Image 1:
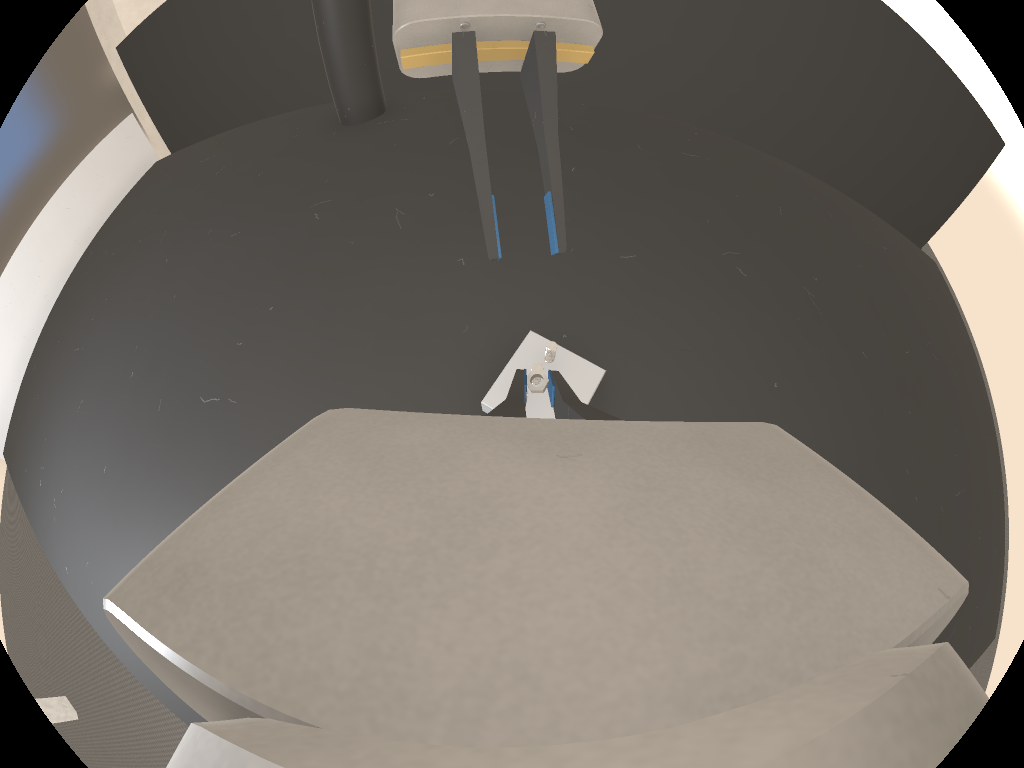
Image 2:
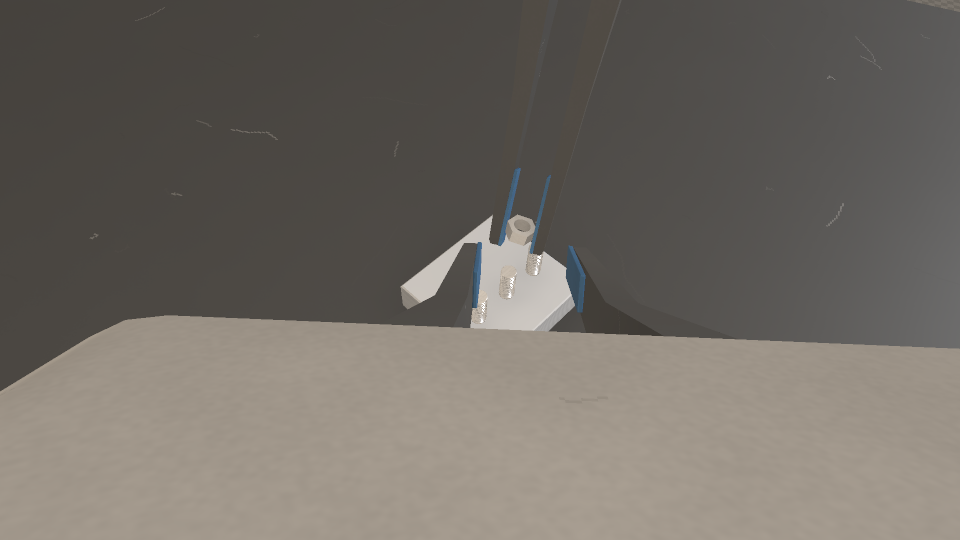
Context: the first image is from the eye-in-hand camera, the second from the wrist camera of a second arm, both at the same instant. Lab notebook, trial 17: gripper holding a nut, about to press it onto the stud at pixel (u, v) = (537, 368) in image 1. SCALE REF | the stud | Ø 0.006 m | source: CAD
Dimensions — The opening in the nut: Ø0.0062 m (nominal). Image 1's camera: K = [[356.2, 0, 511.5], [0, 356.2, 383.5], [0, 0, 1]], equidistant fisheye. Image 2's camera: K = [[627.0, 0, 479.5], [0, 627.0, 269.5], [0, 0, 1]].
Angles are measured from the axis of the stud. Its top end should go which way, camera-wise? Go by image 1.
Away from the camera.
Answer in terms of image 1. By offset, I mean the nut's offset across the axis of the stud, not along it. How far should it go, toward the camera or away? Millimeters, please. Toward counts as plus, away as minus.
-11.4 mm
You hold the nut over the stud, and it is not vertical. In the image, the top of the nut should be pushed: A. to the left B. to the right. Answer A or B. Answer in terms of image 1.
B
